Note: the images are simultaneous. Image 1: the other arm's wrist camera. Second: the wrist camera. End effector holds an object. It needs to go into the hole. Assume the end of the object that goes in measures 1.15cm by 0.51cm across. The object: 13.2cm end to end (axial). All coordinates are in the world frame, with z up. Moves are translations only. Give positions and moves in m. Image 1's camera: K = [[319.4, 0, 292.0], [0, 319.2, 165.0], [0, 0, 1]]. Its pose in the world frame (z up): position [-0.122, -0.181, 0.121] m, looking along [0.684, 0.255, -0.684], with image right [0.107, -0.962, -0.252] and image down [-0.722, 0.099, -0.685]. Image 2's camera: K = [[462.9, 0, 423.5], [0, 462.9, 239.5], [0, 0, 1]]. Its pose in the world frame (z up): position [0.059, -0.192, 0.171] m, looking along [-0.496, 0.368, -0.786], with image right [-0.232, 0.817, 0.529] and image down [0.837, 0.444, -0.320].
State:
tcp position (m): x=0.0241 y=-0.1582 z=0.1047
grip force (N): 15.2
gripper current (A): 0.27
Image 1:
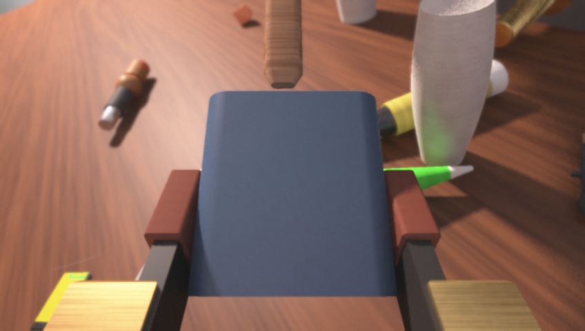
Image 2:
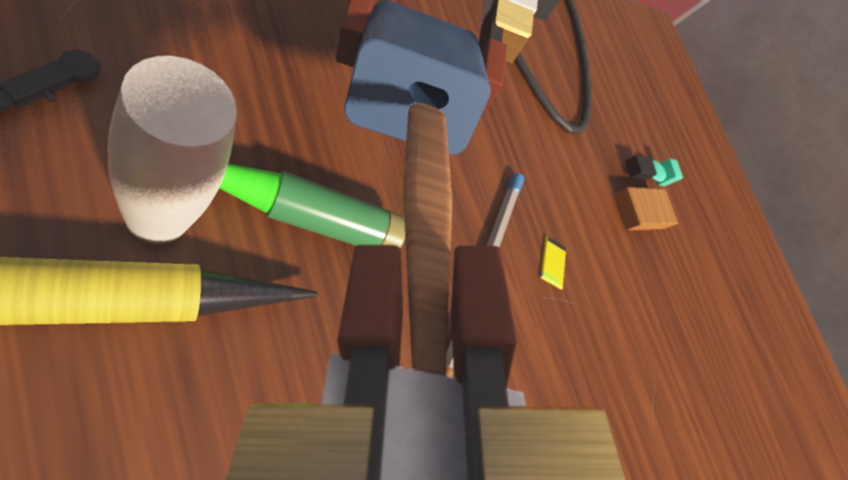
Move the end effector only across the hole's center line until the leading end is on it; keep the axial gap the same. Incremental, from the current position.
x=-0.0003 y=0.0001 z=0.0006
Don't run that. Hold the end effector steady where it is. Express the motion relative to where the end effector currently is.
x=0.0000 y=0.0000 z=0.0000
